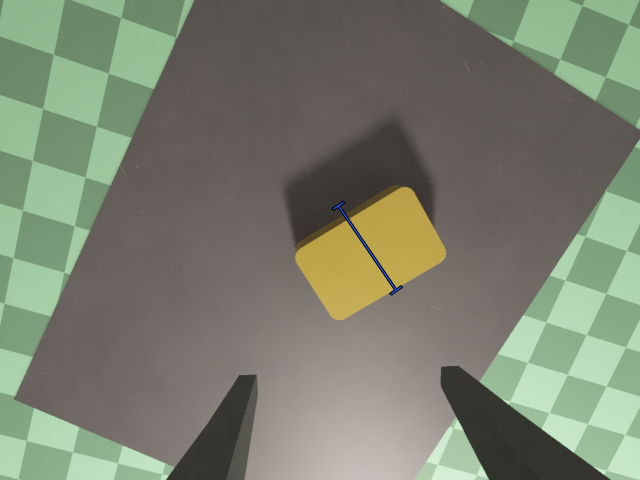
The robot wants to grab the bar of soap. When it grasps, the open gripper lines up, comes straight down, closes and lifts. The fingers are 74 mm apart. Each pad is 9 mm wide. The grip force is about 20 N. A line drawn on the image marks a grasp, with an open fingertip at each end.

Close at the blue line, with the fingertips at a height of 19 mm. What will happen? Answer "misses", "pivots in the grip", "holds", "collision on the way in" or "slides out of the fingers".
holds
